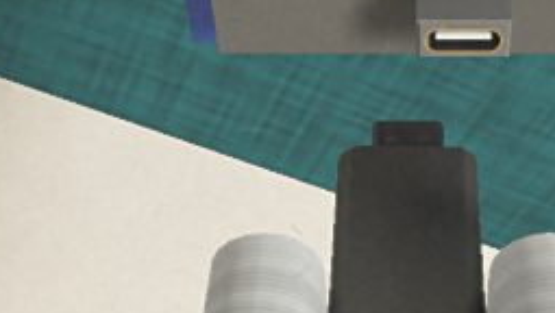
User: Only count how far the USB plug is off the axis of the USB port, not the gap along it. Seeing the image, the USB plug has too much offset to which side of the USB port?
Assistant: The left

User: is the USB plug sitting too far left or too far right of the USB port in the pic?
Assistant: too far left

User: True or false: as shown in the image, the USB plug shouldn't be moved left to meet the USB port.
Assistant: True

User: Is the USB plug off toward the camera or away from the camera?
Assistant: away from the camera

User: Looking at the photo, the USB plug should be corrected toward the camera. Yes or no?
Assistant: Yes
